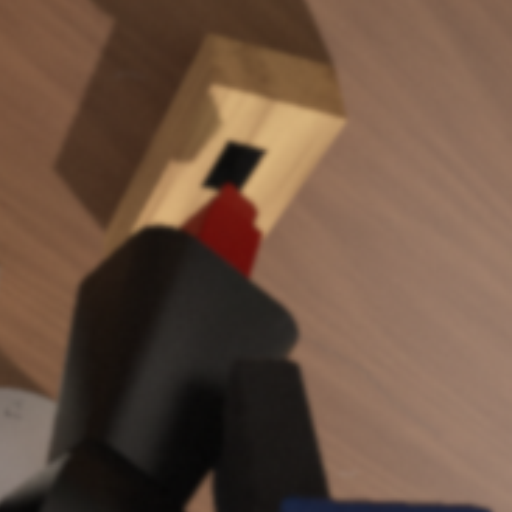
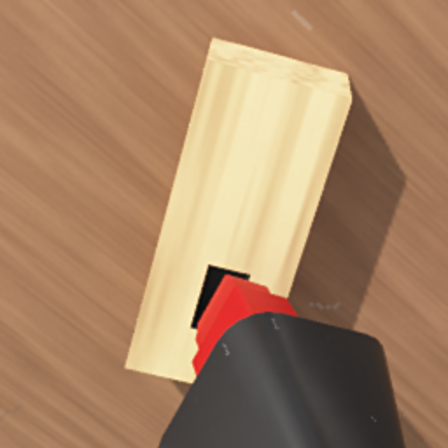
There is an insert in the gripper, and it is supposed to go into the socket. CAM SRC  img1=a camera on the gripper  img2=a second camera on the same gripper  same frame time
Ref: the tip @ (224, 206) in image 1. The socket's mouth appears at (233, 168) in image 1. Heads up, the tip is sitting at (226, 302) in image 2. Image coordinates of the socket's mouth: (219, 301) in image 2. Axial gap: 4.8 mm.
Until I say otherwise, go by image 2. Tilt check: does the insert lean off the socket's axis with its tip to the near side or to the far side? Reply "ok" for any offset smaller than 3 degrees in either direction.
Near side
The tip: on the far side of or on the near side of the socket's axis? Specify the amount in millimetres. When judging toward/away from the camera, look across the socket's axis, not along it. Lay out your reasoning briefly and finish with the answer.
Image 2: tip at (226, 302), socket at (219, 301)
Image 1: tip at (224, 206), socket at (233, 168)
Let g be the gap along the axis, d the offset away from image 2's camera, and s the offset to the right in image 2
s ≈ 0.9 mm
In image 2 it looks 0.0 mm out along the axis: 0.53 g + 0.85 d = 0.0
In image 1 it looks 5.3 mm out along the axis: 0.75 g - 0.63 d - 0.2 s = 5.3
Solving: g = 4.8 mm, d = -3.0 mm
Answer: 3.0 mm to the near side
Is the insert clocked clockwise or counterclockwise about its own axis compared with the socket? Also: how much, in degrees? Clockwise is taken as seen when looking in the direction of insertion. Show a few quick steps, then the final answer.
Across its tip, its midline runs from (212, 326) to (239, 278)
Matched to the socket, that would run from (218, 326) to (233, 277)
So it's rolled about 13° clockwise
Answer: 13 degrees clockwise
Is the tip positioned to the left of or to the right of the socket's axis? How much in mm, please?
0.9 mm right
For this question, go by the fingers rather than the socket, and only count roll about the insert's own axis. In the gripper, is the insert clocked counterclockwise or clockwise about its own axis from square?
Clockwise
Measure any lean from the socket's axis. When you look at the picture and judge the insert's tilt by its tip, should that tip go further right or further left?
The tip should go further right.
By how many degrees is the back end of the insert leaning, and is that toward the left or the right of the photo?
20°, toward the right.
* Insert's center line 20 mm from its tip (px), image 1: (183, 310)
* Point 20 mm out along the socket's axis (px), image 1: (244, 287)
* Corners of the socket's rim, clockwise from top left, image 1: (227, 139), (268, 149), (238, 196), (199, 186)
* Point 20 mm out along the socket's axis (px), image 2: (208, 388)
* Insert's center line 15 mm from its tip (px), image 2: (259, 374)
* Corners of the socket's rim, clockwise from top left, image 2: (208, 264), (250, 274), (231, 337), (189, 328)
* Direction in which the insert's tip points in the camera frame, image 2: [-0.35, -0.44, 0.83]
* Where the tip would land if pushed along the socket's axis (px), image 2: (228, 284)
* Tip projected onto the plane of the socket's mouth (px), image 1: (222, 181)
